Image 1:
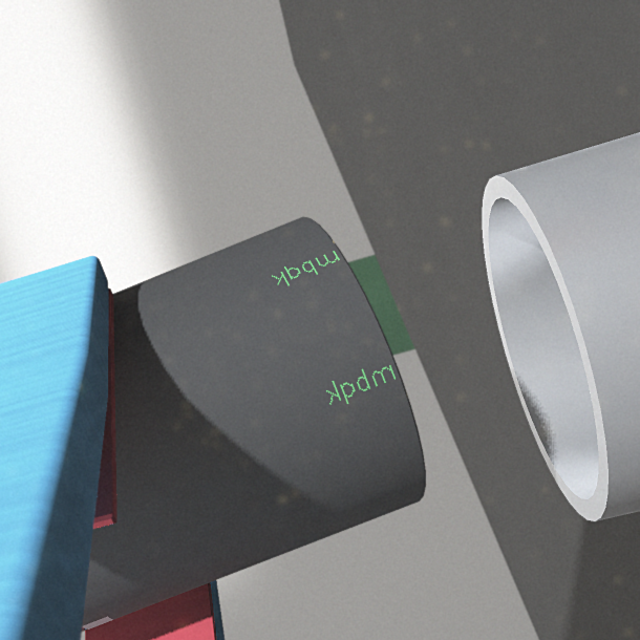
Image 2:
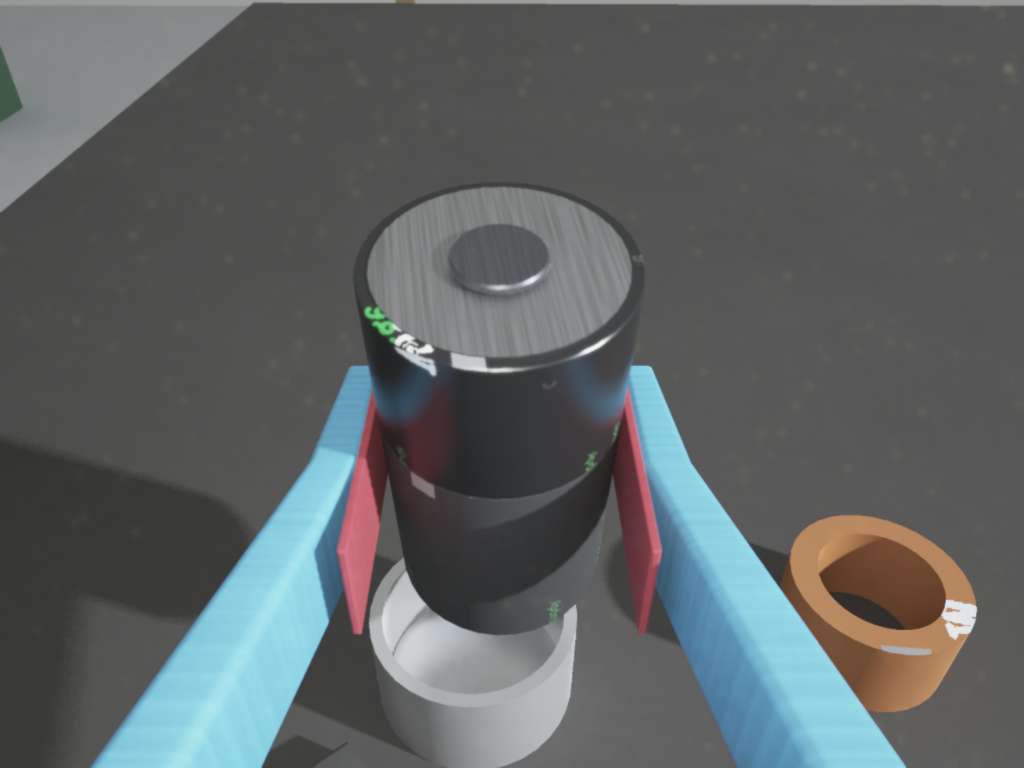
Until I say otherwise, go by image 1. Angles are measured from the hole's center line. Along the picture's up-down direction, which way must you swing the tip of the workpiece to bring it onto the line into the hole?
Downward
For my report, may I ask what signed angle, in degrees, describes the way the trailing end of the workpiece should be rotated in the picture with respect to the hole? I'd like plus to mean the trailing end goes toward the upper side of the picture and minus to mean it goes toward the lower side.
+7°
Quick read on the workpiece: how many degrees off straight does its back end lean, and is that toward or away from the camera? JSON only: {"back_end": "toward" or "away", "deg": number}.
{"back_end": "toward", "deg": 8}
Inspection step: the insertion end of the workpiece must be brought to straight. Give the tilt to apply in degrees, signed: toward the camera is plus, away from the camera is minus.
8°
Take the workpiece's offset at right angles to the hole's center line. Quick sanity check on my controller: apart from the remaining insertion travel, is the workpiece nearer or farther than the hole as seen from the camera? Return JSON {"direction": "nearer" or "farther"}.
{"direction": "nearer"}
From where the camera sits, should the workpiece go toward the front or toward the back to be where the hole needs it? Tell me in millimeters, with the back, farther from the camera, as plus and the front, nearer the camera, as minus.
+3.1 mm
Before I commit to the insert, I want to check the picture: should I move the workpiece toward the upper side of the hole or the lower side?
Move it toward the lower side in the picture.
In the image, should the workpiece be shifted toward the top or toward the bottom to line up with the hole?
Toward the bottom
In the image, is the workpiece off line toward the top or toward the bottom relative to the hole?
Toward the top
